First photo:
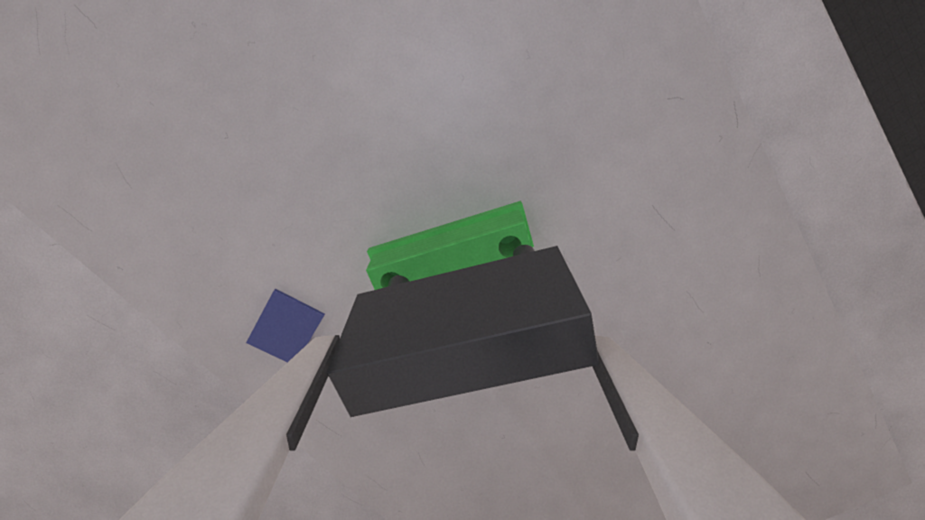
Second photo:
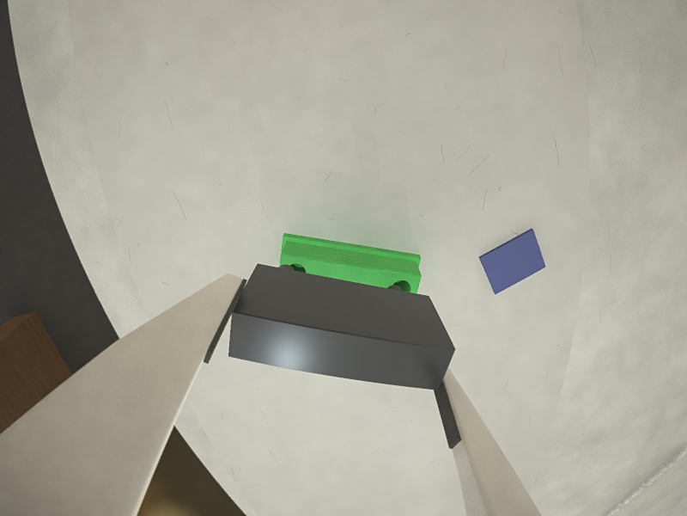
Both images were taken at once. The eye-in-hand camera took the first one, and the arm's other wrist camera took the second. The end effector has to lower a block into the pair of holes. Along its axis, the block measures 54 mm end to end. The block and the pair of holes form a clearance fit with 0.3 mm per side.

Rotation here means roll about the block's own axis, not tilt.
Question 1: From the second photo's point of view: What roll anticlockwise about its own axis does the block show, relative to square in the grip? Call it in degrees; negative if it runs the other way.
+15
